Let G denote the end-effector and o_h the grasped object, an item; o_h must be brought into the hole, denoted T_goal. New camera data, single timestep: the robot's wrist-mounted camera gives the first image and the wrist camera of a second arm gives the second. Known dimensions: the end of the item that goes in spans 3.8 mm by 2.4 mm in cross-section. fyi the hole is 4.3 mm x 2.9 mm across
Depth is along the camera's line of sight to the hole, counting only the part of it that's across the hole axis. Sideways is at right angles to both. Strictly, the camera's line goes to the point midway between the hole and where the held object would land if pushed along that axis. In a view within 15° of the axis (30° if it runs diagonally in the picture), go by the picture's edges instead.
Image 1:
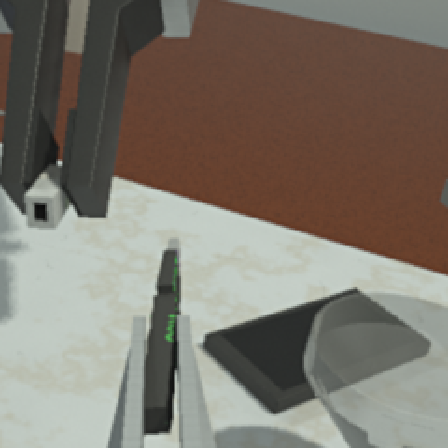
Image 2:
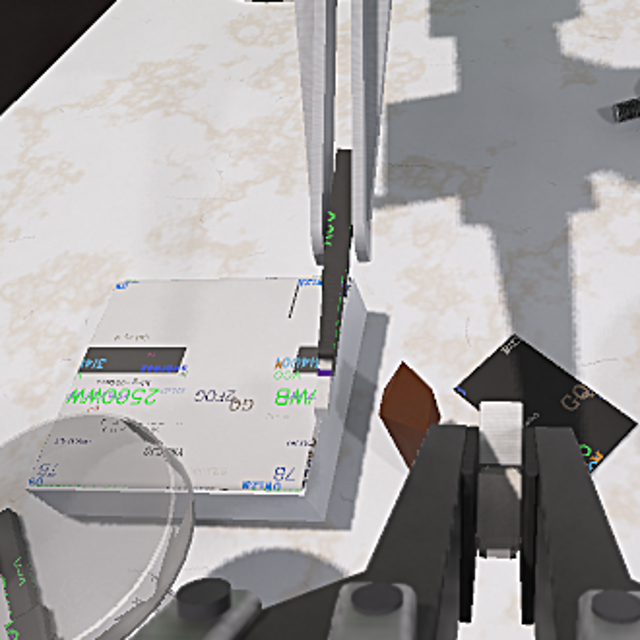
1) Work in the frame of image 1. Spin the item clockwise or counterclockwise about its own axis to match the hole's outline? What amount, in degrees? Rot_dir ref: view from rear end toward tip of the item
Can't tell exactly from this view: probably between 25.0° clockwise and 5.0° counterclockwise. A closer look or another angle would help.
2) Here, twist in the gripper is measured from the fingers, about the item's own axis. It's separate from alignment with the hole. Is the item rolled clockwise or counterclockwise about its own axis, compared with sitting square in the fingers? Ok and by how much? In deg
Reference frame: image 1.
Can't tell exactly from this view: somewhere between 6.0° clockwise and 24.0° counterclockwise. I'd look again from closer, or from another side.
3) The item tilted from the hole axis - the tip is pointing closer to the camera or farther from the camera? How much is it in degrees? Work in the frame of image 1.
Closer, 1.5°
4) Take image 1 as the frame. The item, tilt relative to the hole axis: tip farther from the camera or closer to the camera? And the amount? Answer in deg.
Closer, 1.5°
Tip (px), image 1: [175, 244]
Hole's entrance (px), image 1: [40, 212]
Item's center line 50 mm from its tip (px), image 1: [160, 371]
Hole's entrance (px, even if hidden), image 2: [501, 411]
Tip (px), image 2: [321, 413]
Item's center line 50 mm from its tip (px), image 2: [342, 205]
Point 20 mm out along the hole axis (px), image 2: [503, 311]
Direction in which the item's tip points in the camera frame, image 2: [0.03, 0.83, -0.55]
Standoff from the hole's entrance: 1.4 mm
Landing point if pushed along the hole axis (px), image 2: [320, 420]
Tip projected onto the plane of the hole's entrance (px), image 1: [175, 242]
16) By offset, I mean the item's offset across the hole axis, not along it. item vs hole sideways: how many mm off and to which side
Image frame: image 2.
31.1 mm, left
